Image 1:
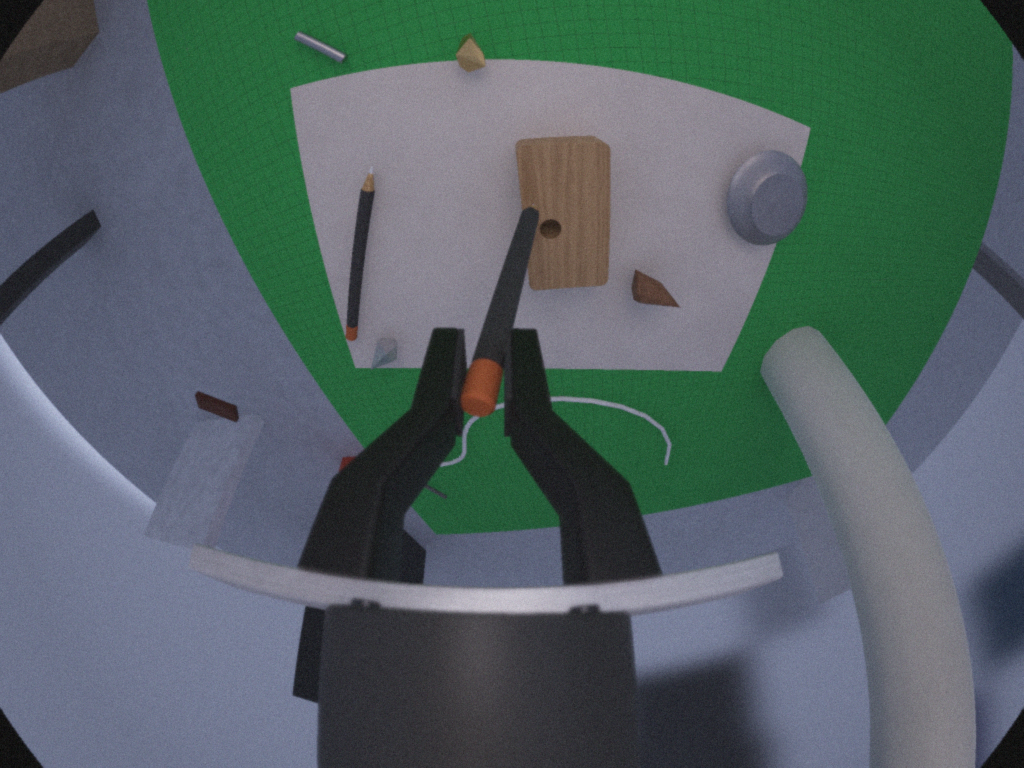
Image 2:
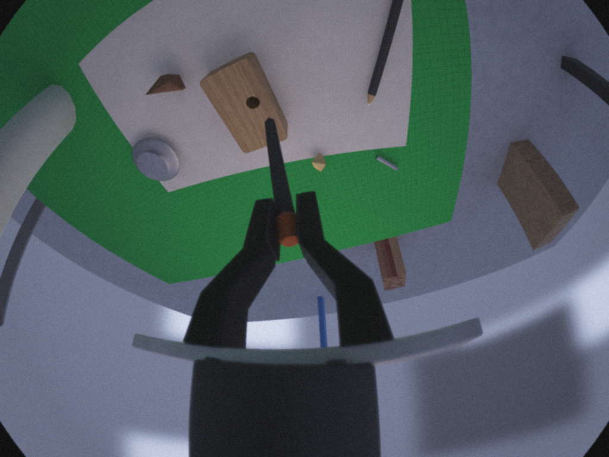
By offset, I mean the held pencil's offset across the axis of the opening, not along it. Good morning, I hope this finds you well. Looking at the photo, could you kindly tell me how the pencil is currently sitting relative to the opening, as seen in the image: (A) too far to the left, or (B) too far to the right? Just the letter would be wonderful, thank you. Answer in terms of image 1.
A

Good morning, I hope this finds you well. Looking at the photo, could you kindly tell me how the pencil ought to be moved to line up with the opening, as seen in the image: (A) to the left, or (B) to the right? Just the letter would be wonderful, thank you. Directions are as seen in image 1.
B

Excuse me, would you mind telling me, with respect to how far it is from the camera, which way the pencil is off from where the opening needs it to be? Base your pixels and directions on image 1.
Too near the camera

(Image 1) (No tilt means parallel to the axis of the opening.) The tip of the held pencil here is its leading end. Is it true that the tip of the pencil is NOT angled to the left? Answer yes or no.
yes

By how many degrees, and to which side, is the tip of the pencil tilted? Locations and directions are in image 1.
10° to the right
